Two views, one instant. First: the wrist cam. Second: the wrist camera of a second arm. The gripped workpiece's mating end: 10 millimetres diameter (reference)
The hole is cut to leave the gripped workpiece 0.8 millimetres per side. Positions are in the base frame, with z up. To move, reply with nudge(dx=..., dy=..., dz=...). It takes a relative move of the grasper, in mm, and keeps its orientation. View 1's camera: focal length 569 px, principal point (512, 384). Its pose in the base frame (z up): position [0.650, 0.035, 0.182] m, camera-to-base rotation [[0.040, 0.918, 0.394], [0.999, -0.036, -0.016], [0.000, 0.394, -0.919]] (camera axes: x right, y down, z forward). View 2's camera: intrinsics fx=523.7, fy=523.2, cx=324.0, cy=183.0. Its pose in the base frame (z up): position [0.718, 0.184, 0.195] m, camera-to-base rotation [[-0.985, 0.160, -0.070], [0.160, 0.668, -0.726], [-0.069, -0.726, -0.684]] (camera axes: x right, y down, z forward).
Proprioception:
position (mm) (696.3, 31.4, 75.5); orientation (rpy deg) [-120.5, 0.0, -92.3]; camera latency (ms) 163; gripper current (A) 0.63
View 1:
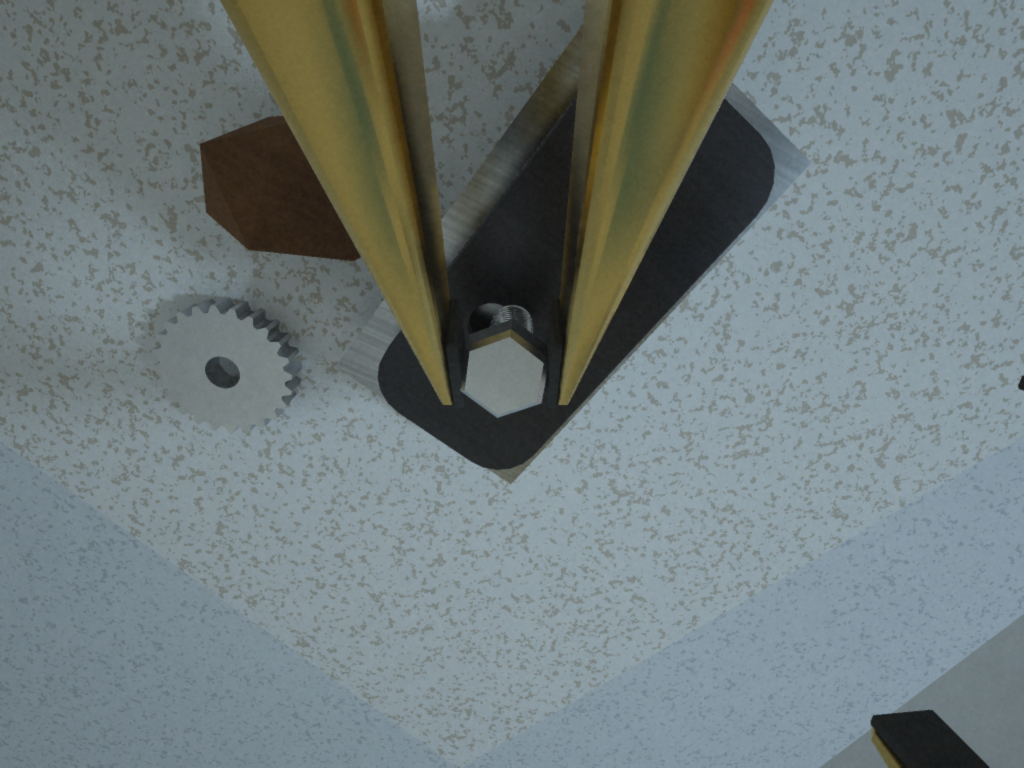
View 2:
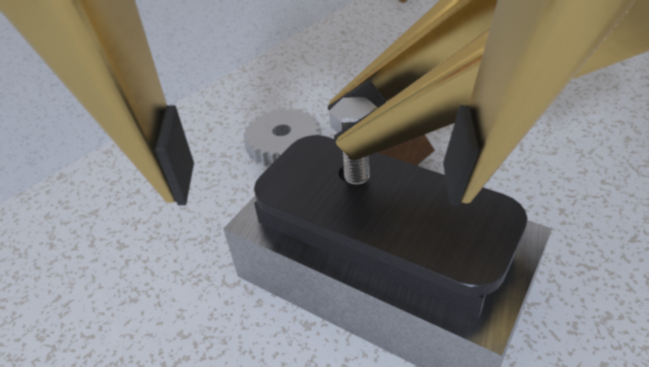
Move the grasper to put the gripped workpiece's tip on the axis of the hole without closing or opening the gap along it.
nudge(dx=1.0, dy=-5.1, dz=0.0)
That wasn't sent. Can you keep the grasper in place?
nudge(dx=0.0, dy=0.0, dz=0.0)
